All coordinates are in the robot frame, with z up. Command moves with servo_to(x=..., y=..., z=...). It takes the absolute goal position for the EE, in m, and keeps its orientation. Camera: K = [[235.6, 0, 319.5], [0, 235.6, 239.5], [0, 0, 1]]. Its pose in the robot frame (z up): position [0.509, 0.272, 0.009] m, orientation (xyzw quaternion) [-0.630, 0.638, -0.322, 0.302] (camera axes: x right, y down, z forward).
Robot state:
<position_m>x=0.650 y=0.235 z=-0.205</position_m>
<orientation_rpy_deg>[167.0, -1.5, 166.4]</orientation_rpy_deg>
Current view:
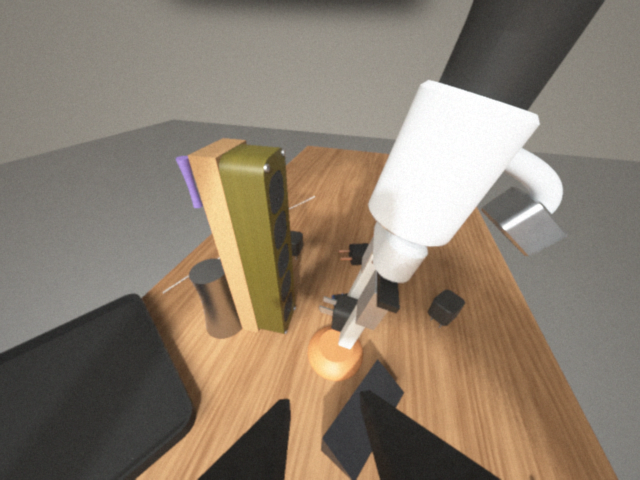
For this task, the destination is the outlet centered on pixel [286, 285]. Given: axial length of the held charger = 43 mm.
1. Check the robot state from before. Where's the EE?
x=0.650 y=0.235 z=-0.205
